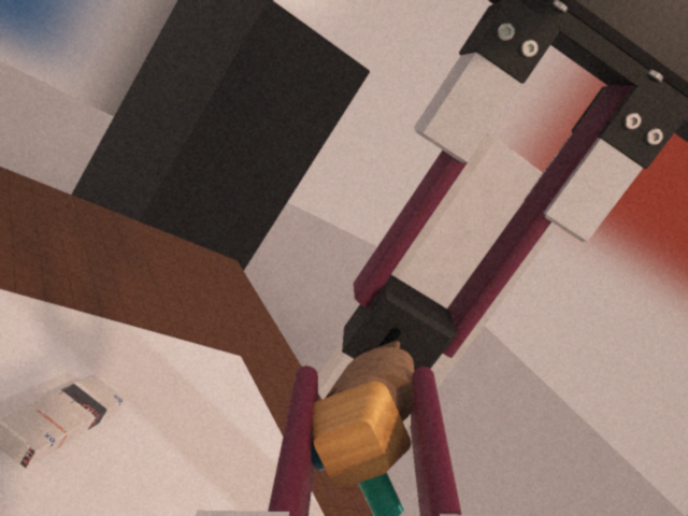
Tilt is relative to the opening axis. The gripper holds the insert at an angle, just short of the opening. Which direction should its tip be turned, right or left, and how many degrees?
Left, 7 degrees
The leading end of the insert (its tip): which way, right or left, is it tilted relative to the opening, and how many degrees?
Right, 7°
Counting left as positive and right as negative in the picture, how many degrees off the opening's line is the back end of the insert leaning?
7°
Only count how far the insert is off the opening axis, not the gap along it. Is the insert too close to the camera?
No.
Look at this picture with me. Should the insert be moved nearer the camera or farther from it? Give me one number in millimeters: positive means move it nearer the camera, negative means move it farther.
+1.3 mm
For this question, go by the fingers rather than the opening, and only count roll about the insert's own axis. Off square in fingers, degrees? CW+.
-25°
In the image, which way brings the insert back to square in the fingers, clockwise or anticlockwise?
clockwise
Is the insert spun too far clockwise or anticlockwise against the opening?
clockwise
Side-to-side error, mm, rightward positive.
-0.9 mm
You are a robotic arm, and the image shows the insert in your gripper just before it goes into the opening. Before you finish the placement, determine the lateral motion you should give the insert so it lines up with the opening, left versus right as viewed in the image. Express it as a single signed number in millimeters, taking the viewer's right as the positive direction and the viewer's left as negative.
+0.9 mm
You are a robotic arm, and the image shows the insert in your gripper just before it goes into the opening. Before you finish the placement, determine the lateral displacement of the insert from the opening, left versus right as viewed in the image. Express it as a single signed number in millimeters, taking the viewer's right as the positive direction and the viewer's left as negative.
-0.9 mm
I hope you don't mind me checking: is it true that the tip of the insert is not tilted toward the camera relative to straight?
Yes
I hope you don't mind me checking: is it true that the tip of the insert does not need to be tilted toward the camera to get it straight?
No
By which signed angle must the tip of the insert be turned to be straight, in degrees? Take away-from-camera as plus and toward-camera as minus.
-8°
